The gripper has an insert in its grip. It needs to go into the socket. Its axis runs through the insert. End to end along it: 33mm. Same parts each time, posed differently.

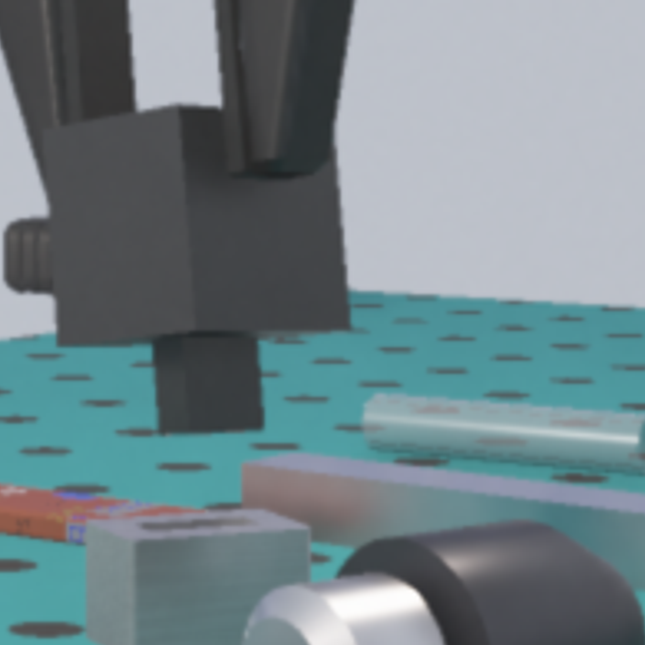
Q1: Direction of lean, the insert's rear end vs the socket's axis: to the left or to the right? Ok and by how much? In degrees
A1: 4° left
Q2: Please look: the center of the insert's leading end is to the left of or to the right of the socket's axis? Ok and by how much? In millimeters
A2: 2 mm right
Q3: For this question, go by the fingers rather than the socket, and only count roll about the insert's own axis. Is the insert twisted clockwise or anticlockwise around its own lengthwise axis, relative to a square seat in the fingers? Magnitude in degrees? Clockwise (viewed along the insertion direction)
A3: 0°
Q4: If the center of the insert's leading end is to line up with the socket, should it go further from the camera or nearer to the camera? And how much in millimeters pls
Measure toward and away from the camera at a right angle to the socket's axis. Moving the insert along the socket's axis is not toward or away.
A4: 5 mm further
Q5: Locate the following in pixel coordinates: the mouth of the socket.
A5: (196, 524)
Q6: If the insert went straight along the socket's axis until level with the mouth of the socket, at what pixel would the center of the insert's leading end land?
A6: (213, 532)
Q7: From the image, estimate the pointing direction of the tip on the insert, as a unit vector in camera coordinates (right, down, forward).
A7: [0.06, 0.99, -0.14]

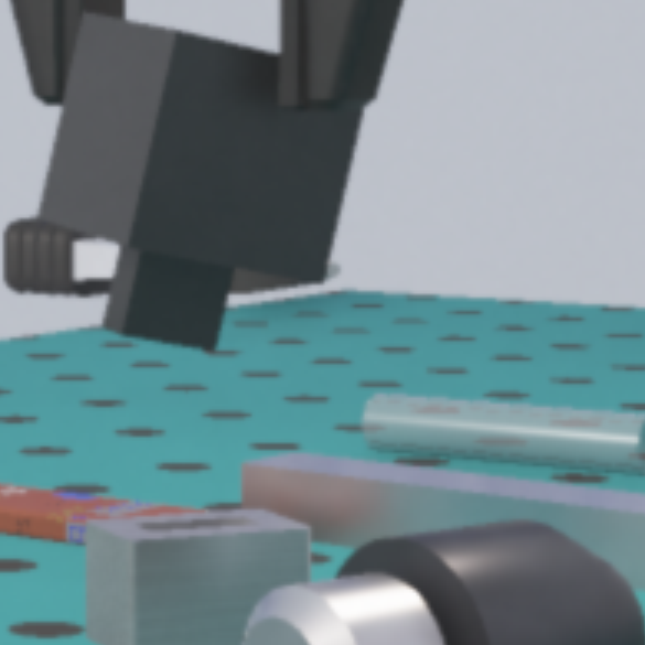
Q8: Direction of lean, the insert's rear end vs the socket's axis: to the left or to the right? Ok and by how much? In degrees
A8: 13° right
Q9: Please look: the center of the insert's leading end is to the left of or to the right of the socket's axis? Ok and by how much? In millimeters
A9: 4 mm left
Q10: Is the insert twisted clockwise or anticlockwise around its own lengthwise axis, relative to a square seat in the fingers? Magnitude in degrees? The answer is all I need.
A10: 24° clockwise
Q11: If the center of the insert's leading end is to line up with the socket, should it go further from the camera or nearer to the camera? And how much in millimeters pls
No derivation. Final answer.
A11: 4 mm nearer
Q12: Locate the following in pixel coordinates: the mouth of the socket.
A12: (196, 524)
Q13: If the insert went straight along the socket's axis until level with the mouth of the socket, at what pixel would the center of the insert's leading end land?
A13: (159, 516)
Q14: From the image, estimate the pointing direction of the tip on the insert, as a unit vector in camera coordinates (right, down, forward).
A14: [-0.22, 0.98, 0.04]

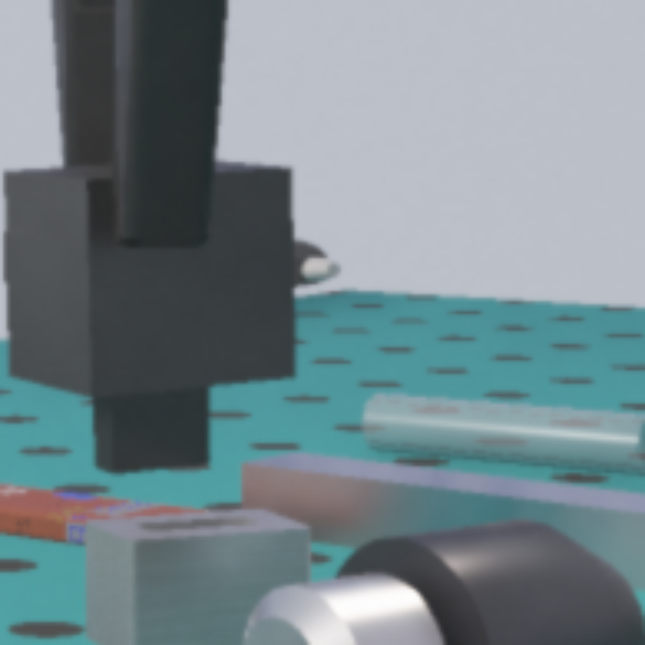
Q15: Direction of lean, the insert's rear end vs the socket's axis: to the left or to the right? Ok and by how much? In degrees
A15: 1° left
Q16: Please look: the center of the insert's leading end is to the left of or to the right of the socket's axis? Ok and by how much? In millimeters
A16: 5 mm left
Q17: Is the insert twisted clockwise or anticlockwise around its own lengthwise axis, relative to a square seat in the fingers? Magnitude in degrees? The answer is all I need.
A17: 18° anticlockwise
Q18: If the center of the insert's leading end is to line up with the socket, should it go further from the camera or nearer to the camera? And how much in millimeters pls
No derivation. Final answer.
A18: 9 mm nearer
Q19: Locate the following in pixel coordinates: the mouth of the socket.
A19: (196, 524)
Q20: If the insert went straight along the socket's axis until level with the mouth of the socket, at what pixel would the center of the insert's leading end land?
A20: (153, 509)
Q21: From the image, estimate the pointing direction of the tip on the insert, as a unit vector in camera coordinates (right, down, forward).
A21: [0.03, 1.00, 0.05]

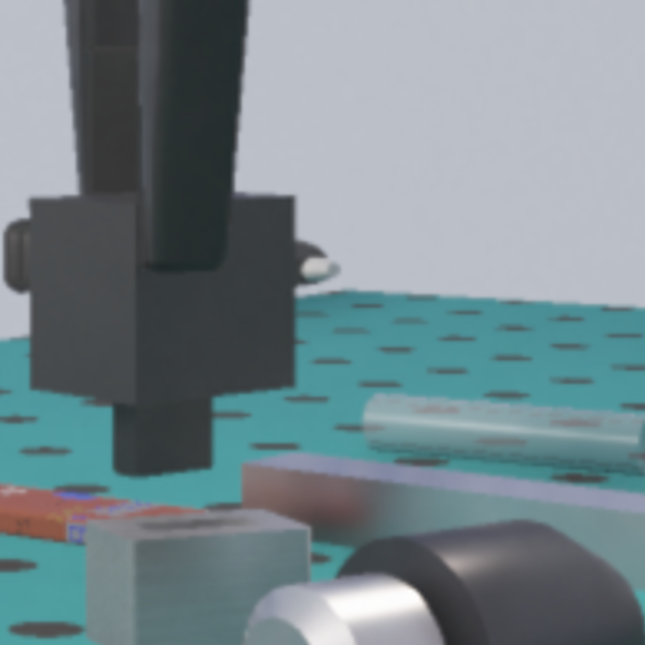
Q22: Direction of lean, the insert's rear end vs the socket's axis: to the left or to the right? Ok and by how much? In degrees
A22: 0°
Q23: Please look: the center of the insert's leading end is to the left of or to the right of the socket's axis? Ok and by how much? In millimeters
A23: 4 mm left
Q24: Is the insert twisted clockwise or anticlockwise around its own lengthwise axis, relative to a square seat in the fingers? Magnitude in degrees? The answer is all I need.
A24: 29° anticlockwise
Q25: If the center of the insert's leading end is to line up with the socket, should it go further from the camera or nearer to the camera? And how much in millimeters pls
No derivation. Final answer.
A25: 35 mm nearer
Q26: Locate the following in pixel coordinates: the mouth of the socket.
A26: (196, 524)
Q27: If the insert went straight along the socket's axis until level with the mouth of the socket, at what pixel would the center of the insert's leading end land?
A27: (163, 472)
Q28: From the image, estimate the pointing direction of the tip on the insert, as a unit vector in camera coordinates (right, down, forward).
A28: [0.01, 1.00, 0.03]

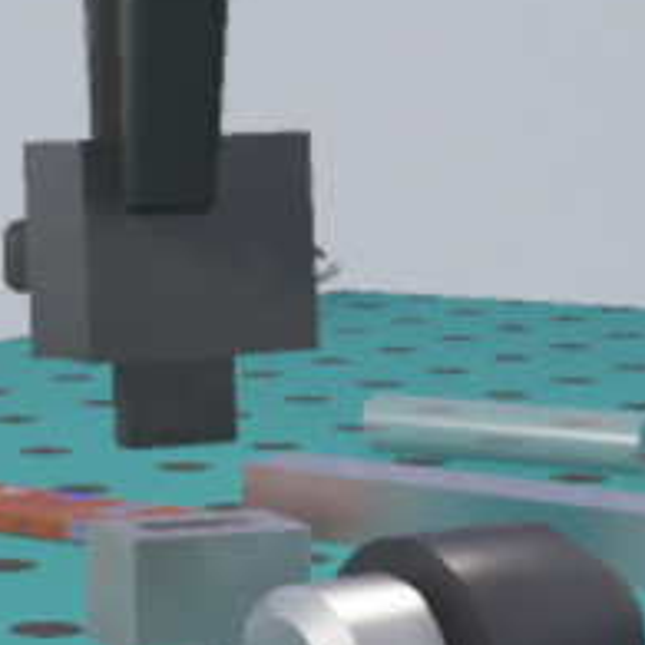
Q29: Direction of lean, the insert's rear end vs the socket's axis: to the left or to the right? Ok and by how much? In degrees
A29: 2° left
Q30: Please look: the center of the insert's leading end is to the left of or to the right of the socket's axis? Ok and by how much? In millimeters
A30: 2 mm left
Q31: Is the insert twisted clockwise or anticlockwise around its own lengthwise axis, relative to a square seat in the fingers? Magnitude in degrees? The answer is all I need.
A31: 14° anticlockwise
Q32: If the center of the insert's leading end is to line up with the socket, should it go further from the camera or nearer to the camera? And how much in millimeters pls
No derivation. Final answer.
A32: 1 mm further
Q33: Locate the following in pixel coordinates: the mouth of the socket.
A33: (196, 524)
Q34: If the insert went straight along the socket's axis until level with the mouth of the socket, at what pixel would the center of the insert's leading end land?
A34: (177, 524)
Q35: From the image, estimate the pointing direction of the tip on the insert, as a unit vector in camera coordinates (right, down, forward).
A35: [0.04, 1.00, 0.00]

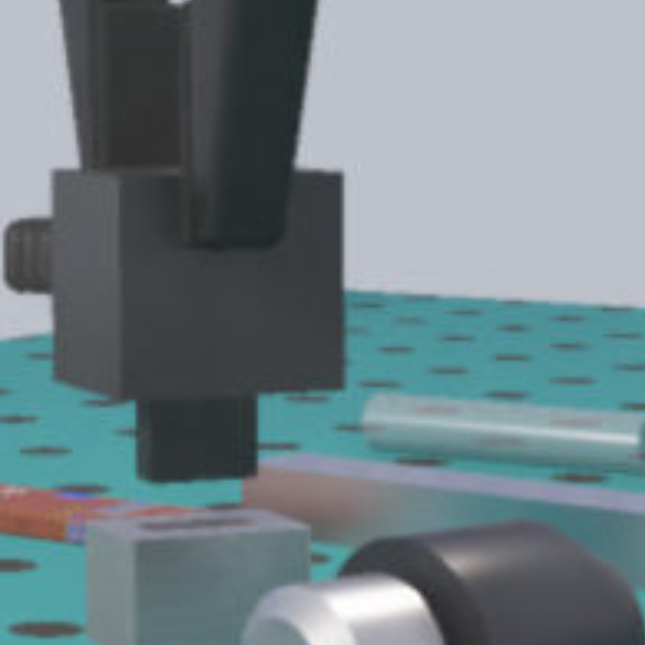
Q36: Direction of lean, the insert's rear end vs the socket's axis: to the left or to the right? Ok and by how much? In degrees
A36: 0°
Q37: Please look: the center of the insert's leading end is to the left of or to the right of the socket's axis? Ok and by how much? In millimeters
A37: 0 mm
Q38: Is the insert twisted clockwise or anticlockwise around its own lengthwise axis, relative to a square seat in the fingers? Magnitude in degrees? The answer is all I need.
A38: 0°
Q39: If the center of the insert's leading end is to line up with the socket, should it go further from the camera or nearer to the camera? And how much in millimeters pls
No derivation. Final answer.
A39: 0 mm
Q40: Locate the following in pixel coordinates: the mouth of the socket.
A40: (196, 524)
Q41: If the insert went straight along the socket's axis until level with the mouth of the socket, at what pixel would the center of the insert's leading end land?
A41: (196, 524)
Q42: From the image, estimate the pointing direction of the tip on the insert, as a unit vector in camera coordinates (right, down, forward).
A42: [0.01, 1.00, 0.03]

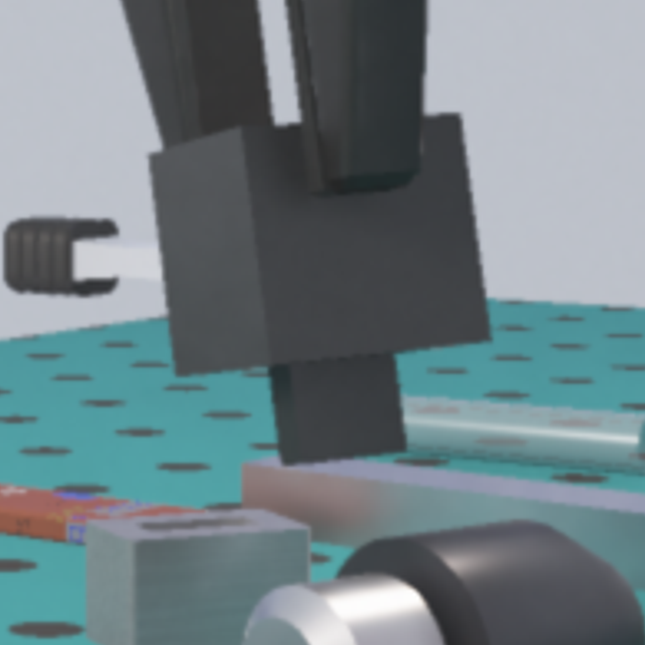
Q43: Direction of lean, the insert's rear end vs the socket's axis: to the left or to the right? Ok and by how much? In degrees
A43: 7° left
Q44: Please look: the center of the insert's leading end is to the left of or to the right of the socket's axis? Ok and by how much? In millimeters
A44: 15 mm right
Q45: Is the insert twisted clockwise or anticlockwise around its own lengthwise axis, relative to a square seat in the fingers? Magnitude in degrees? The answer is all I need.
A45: 0°
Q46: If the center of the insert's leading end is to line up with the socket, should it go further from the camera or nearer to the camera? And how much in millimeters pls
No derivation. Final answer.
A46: 17 mm further
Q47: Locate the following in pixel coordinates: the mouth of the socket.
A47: (196, 524)
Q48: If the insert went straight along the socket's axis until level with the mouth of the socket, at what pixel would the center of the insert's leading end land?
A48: (344, 556)
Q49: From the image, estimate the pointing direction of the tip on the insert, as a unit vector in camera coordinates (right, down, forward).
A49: [0.11, 0.99, -0.11]

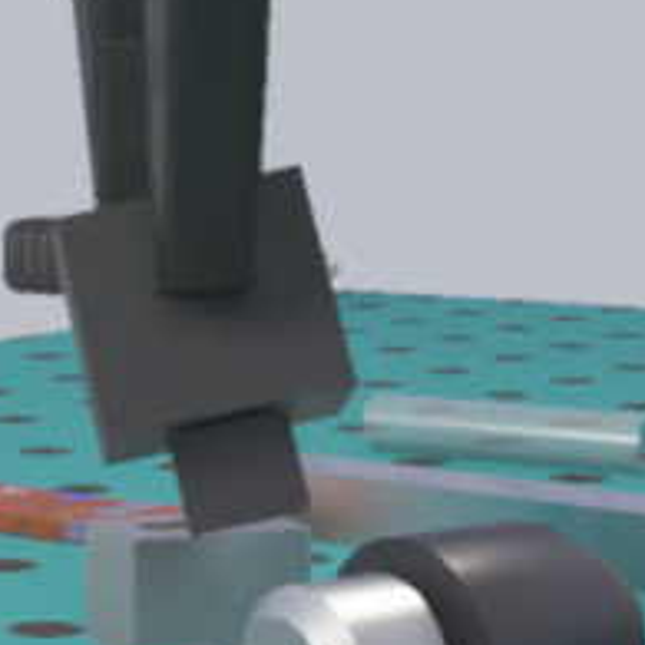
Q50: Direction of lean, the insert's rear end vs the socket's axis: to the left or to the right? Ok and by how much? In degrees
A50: 13° left
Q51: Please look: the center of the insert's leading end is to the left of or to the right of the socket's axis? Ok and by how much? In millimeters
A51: 6 mm right
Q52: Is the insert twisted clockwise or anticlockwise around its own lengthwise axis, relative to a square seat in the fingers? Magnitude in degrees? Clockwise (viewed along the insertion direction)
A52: 7° clockwise
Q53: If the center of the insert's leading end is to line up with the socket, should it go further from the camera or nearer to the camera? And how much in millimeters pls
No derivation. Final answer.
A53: 15 mm further
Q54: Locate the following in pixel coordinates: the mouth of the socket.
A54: (196, 524)
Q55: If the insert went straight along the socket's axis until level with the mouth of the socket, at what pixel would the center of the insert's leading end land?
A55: (250, 550)
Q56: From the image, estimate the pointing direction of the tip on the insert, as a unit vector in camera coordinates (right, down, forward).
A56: [0.20, 0.94, -0.27]
